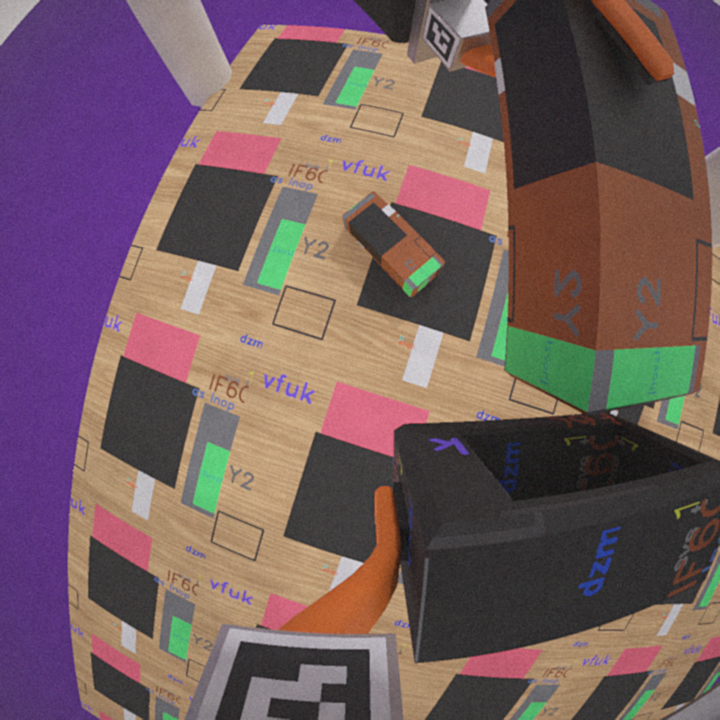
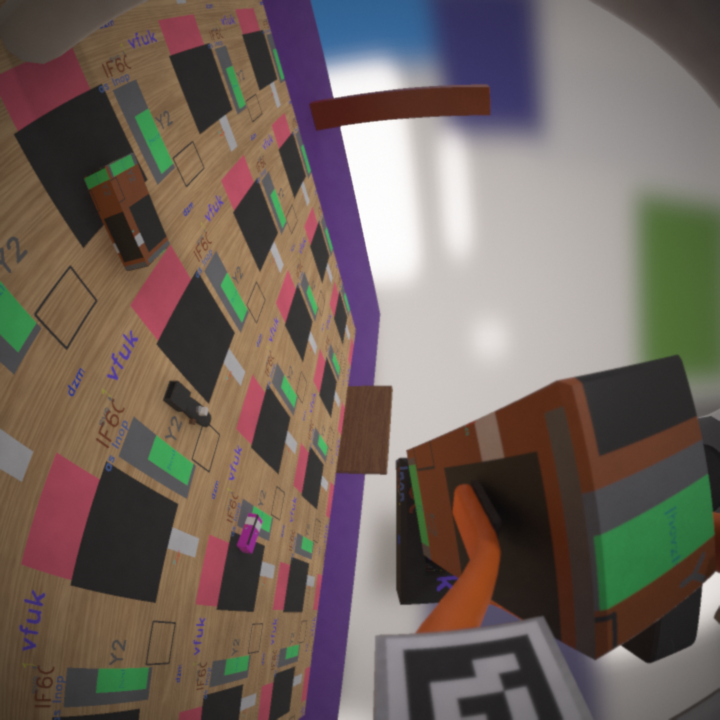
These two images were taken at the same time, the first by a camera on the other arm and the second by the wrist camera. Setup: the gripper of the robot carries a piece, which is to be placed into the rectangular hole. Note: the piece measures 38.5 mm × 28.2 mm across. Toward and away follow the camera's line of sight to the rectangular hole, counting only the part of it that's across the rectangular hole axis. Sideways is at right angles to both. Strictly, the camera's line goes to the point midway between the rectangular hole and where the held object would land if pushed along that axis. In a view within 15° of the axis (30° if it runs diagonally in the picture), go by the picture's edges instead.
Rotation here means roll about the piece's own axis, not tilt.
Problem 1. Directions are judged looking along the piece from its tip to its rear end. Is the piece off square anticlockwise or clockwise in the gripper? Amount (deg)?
9.0° clockwise

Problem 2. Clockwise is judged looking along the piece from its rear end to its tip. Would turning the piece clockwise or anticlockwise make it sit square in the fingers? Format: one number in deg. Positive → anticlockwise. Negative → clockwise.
-9.0

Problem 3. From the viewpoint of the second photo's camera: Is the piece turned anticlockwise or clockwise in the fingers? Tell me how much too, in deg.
9.0° anticlockwise

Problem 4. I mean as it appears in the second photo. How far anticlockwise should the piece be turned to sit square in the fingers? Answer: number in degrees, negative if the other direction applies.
-9.0
